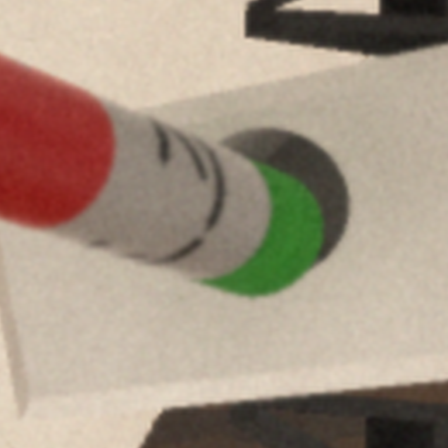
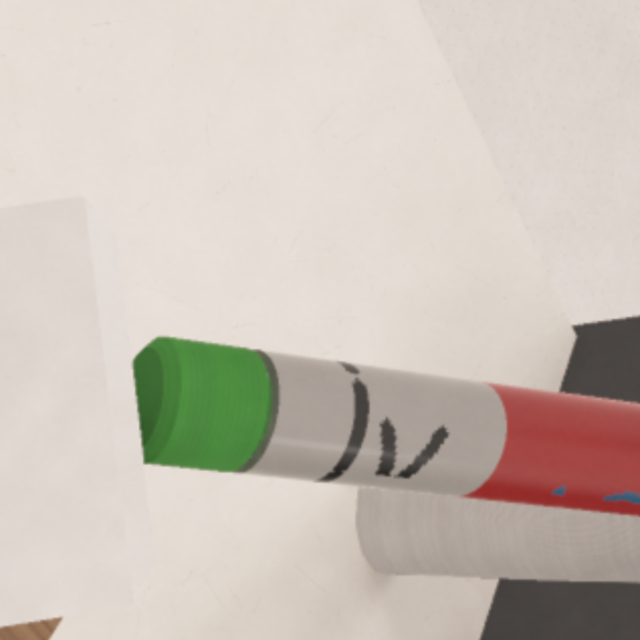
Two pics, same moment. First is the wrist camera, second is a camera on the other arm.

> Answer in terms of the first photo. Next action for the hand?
Tilt the held pen's back end 13° right and 13° down in the image, pivoting on its leading end. Shift the held pen 2.3 mm up in the image. Then guide it straight in.
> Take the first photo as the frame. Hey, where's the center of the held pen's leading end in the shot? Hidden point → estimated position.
(261,235)
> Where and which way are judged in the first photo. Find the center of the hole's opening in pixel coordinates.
(264,204)
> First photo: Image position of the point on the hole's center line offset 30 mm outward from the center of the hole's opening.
(154,220)
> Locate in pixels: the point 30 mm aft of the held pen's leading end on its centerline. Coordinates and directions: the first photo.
(52,157)
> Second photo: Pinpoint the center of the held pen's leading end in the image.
(140,399)
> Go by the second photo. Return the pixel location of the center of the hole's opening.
(96,436)
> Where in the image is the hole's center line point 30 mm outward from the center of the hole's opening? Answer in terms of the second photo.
(455,379)
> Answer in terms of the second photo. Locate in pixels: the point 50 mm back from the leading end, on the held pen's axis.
(632,459)
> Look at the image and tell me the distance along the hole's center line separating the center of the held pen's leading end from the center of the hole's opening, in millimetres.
3.9 mm
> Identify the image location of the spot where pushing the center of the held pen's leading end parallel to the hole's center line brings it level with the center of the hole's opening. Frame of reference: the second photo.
(93,406)
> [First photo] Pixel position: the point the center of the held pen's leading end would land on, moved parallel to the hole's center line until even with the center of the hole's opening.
(273,232)
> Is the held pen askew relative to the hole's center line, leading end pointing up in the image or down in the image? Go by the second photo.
up
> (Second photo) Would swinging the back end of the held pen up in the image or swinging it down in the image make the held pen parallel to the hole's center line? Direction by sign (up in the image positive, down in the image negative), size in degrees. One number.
14
